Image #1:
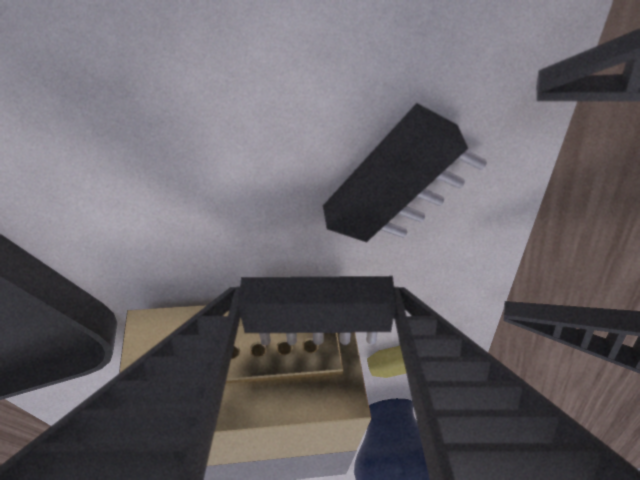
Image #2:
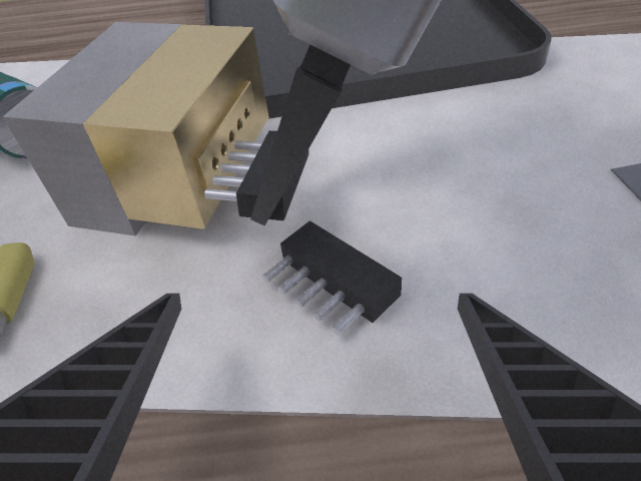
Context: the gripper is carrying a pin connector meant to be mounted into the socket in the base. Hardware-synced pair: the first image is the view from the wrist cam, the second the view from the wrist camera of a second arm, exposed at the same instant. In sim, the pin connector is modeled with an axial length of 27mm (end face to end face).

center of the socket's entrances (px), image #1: [258, 349]

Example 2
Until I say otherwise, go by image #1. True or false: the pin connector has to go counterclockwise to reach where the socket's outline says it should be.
True.

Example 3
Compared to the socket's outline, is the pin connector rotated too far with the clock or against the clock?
with

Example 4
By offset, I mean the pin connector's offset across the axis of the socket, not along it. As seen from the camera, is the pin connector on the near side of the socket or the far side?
far

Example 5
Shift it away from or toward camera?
Toward
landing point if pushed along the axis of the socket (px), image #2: [213, 166]

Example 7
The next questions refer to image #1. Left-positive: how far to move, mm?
18.1 mm

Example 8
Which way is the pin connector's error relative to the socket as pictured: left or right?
Right
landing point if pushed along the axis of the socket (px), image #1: [317, 345]
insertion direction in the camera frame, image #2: [-0.96, -0.13, 0.23]
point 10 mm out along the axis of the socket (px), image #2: [257, 139]
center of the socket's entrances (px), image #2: [232, 136]

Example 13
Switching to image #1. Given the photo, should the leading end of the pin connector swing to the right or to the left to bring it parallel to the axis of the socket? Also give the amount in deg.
5° left
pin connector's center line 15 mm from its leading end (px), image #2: [264, 171]
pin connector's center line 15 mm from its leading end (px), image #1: [317, 313]
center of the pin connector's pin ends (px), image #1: [318, 340]
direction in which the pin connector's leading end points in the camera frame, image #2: [-0.98, -0.10, 0.14]
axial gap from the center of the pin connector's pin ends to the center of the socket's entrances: 3.5 mm
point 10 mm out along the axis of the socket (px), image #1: [257, 333]

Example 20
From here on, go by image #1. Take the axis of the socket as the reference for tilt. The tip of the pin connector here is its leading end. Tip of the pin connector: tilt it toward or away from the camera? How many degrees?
Away, 2°

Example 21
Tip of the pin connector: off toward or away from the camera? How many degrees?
Toward, 2°
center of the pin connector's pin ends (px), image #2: [222, 167]
